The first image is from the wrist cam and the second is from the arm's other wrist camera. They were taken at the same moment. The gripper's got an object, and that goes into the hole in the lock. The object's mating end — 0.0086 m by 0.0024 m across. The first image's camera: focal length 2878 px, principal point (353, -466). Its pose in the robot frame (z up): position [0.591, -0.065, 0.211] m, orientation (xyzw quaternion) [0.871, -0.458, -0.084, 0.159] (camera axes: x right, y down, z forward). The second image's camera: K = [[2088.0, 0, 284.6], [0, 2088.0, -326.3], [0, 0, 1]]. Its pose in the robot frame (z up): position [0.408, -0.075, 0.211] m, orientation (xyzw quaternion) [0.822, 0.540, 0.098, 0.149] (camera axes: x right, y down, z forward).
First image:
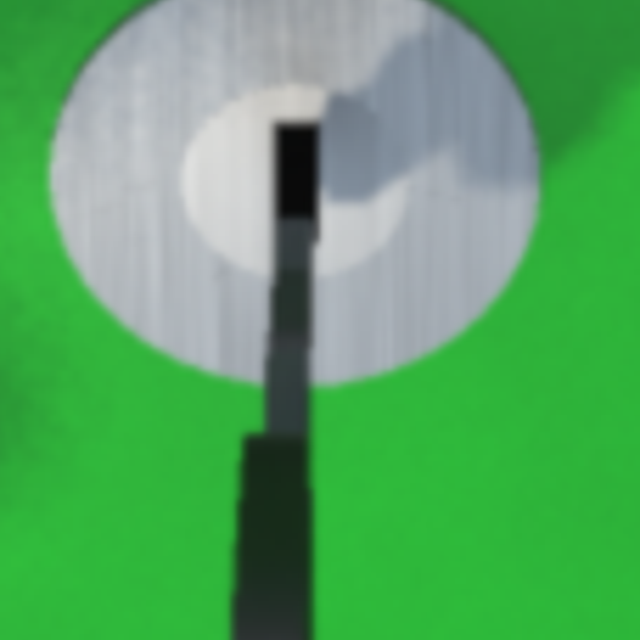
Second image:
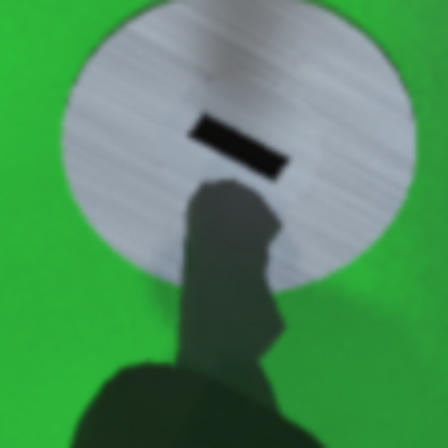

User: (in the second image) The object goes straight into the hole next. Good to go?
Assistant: Yes. It's lined up and straight, so push it straight in.
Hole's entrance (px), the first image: (295, 182)
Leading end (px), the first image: (294, 244)
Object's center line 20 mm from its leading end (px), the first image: (285, 455)
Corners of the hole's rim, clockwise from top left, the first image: (271, 121), (318, 121), (319, 243), (272, 243)
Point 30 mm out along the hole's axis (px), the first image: (284, 492)
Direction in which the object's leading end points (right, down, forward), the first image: [0.01, -0.35, 0.94]
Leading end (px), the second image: (238, 195)
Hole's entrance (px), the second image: (239, 147)
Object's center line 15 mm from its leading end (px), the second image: (234, 305)
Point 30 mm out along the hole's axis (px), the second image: (231, 372)
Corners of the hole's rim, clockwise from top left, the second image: (203, 111), (292, 158), (274, 183), (186, 136)
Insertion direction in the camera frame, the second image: [0.00, -0.35, 0.94]
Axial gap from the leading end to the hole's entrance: 7 mm
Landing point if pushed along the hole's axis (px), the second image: (240, 148)
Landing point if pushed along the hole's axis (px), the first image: (296, 181)

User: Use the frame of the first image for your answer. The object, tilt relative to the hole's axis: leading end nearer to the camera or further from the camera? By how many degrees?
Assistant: 0 degrees
